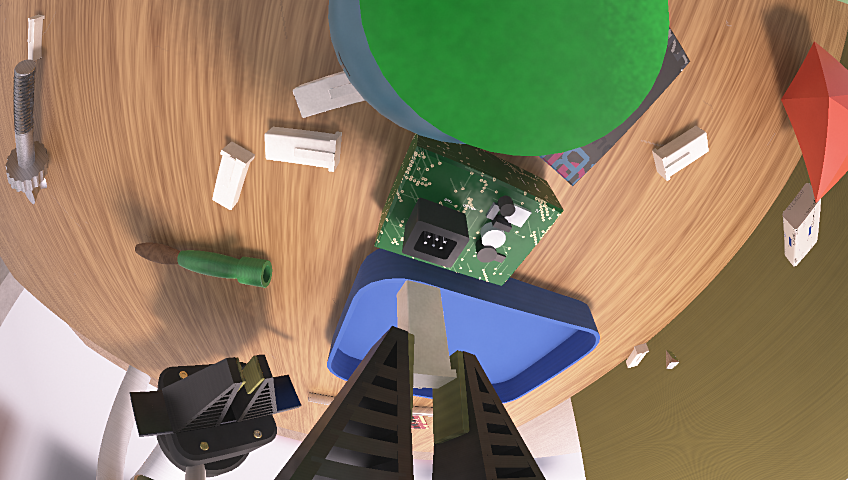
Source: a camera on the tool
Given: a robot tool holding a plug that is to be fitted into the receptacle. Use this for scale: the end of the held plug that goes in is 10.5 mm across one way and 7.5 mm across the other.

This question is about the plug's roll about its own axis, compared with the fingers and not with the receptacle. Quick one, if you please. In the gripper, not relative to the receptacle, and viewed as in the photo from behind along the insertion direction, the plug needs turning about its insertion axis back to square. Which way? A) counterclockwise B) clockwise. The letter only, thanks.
B

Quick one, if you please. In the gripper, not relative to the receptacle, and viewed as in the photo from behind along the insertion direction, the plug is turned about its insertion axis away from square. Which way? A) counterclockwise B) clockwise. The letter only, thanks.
A

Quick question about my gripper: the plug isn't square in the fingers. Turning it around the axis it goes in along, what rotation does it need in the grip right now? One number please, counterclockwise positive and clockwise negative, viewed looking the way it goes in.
-6°

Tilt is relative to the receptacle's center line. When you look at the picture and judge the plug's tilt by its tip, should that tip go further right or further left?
The tip should go further right.

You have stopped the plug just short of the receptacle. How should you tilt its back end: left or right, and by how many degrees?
Left, 6°

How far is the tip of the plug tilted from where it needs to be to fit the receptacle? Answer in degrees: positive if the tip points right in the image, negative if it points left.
-6°

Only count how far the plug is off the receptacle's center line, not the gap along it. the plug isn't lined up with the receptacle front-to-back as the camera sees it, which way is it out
back, away from the camera

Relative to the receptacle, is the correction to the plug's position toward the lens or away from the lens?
Toward the lens

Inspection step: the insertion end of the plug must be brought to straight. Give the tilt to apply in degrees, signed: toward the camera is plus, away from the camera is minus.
-3°

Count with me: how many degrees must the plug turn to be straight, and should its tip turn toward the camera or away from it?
3 degrees, away from the camera.

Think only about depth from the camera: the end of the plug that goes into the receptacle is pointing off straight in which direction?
Toward the camera

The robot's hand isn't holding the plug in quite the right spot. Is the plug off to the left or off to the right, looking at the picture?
It's off to the left.

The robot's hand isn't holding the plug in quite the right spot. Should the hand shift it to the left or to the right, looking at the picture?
It should shift it to the right.

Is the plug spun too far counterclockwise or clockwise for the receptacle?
Clockwise

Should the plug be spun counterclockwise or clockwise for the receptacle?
Counterclockwise

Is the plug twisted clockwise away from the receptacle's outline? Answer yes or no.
Yes
